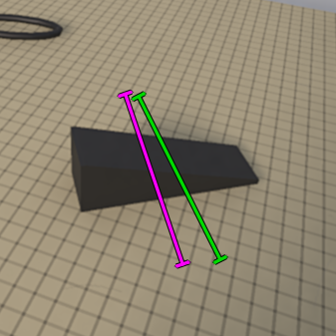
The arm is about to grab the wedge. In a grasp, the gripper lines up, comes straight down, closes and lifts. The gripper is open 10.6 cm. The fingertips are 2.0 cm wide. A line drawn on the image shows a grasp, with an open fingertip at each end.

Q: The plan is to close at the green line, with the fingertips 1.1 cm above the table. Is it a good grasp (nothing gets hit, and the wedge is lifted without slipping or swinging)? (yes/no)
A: yes
